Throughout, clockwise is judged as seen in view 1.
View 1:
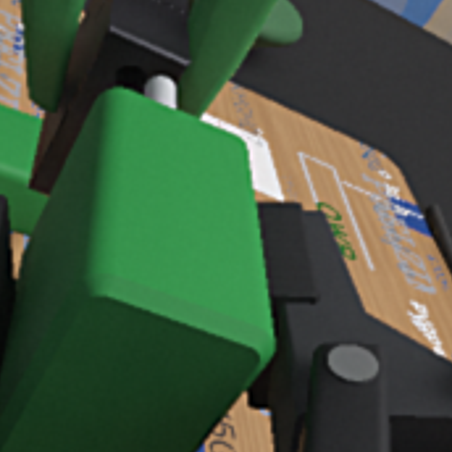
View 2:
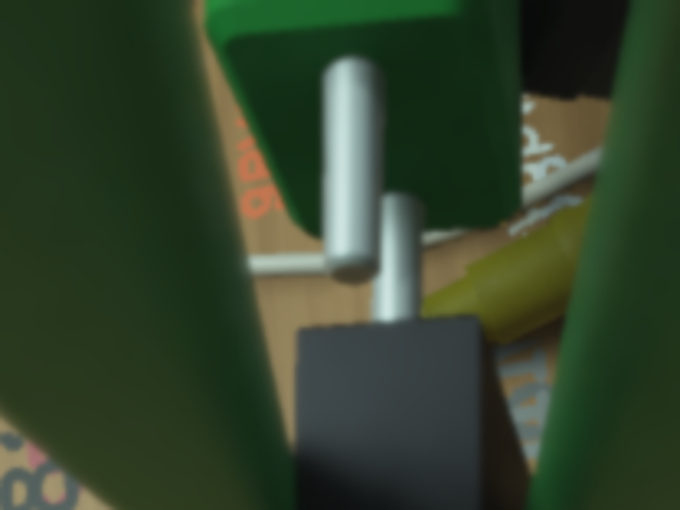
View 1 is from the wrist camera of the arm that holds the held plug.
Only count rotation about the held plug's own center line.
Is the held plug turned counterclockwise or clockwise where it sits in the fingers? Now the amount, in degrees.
24 degrees clockwise

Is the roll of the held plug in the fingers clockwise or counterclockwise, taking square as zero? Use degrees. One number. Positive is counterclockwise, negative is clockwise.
-24
